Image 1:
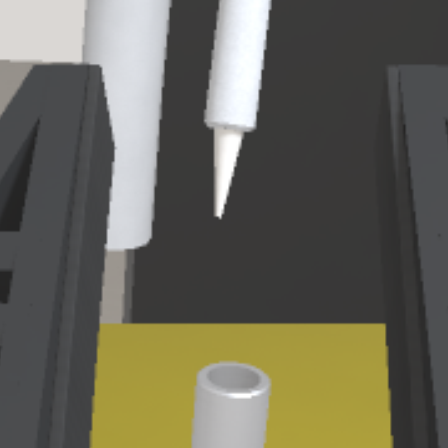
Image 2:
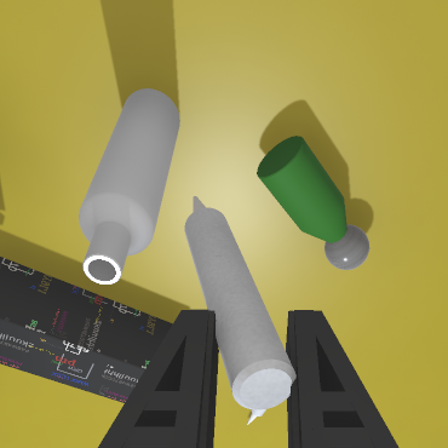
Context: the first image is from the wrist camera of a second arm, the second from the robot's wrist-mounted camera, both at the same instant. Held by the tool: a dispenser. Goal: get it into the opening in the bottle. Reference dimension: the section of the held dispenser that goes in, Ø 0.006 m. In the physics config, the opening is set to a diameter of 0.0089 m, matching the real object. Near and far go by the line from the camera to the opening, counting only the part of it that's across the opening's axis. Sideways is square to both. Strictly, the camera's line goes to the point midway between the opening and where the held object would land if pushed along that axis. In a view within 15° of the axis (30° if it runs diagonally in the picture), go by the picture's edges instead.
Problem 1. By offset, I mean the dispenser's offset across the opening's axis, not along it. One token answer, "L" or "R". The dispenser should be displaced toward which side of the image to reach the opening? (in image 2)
L
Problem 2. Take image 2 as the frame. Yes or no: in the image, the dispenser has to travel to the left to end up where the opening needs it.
Yes
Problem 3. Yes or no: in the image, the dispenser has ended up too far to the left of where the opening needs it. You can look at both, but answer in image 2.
No
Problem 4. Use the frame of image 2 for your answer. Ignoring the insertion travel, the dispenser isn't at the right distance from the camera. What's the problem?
It's too close to the camera.
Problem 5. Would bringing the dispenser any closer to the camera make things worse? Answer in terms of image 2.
Yes
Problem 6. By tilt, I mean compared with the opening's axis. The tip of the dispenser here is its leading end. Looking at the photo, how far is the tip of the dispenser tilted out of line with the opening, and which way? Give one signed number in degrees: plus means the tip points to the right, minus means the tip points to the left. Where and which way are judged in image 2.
-10°
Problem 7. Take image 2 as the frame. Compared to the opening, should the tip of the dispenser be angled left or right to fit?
Right.
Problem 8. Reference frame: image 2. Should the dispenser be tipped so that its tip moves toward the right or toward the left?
Its tip should move toward the right.
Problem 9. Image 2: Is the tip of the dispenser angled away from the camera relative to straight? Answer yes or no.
yes
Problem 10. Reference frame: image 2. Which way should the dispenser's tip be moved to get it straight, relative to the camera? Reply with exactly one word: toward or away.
toward
